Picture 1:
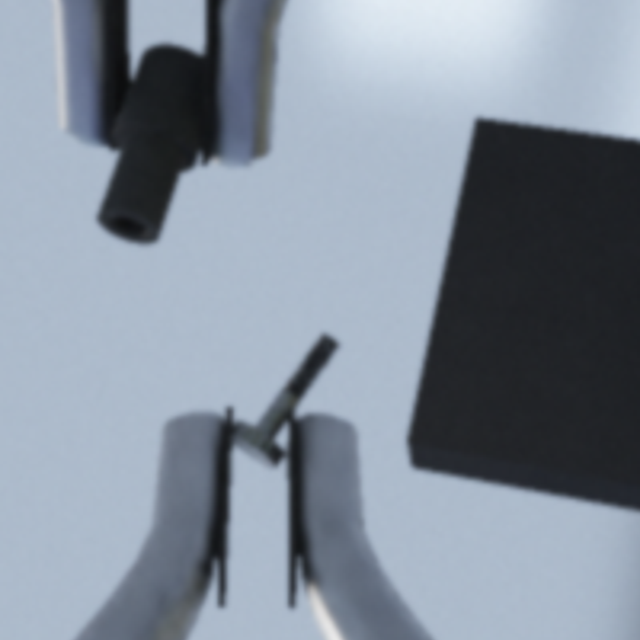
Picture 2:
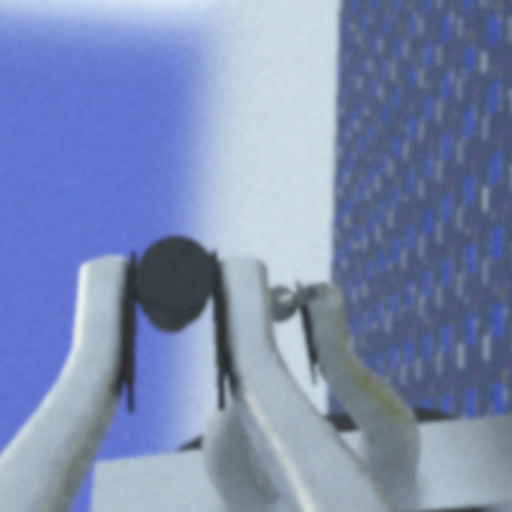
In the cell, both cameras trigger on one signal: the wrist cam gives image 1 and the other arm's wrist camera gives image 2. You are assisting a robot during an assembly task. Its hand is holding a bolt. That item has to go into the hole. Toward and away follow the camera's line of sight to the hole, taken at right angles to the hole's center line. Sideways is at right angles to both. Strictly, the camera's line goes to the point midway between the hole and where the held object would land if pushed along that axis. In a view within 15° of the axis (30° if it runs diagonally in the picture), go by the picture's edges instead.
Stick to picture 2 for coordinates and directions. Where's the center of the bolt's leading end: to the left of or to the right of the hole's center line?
Right
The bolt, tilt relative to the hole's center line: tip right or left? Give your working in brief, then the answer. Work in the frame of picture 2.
Tip at (323, 289)
10 mm back along its center line: (294, 298)
If it were straight, that would be at (313, 302)
The difference has a component of 17.8 px left
At about 5.41 px/mm, that's 17.8 / 5.41 = 3.3 mm
Its tail end leans asin(3.3 / 10) = 19° that way, so its tip points right
Answer: Right
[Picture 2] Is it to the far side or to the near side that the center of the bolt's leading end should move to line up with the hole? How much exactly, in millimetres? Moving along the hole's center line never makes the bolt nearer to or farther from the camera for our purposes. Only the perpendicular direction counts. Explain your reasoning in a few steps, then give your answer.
Picture 2: tip at (323, 289), hole at (170, 309)
Picture 1: tip at (330, 339), hole at (128, 227)
Let g be the gap along the axis, d the offset away from picture 2's camera, and s the offset to the right in picture 2
s ≈ 21.4 mm
In picture 2 it looks -8.1 mm out along the axis: 0.22 g - 0.93 d + 0.31 s = -8.1
In picture 1 it looks 4.6 mm out along the axis: 0.9 g + 0.29 d - 0.32 s = 4.6
Solving: g = 7.1 mm, d = 17.5 mm
Answer: Near side, 17.5 mm
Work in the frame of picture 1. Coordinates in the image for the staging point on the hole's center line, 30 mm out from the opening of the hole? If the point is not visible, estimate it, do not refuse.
(51, 451)
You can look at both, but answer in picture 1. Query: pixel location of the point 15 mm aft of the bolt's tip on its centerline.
(261, 437)
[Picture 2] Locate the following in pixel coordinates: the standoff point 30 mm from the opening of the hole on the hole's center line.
(164, 342)
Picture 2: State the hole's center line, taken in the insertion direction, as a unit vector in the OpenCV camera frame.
[0.08, -0.29, -0.95]
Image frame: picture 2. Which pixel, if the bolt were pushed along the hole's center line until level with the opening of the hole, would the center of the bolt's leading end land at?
(331, 279)
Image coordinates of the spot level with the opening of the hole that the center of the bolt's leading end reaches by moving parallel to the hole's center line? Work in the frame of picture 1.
(343, 289)
